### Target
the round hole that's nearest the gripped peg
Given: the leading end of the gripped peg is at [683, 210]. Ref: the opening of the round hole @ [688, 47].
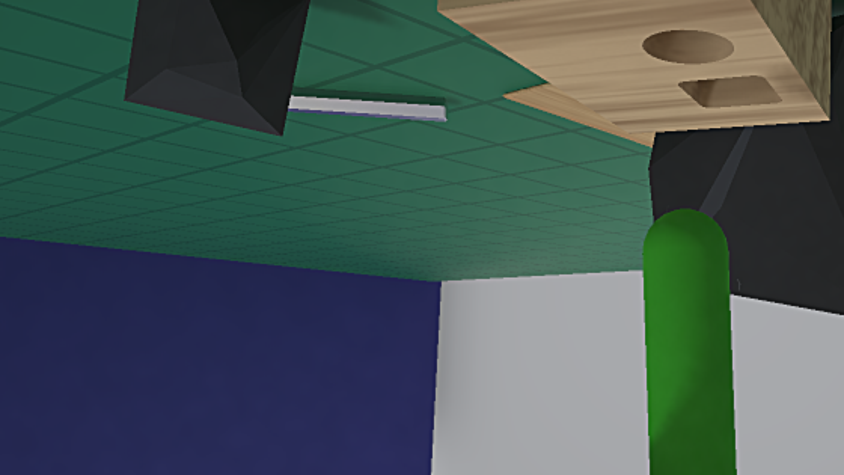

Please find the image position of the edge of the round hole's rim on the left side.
[642, 46]
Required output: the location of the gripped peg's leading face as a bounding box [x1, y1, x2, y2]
[675, 208, 692, 211]
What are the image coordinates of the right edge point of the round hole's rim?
[734, 49]
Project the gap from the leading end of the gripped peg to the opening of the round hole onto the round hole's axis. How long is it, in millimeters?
27 mm
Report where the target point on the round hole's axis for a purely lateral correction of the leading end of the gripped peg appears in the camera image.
[683, 211]
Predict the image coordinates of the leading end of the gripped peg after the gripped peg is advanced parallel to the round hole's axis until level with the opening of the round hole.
[688, 45]
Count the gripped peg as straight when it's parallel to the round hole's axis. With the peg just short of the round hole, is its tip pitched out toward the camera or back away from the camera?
Out toward the camera
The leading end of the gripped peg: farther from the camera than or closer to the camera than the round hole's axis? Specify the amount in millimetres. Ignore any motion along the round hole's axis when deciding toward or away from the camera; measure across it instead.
1 mm closer
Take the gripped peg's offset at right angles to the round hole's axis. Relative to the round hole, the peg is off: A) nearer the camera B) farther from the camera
A
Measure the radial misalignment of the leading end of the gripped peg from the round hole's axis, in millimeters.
1
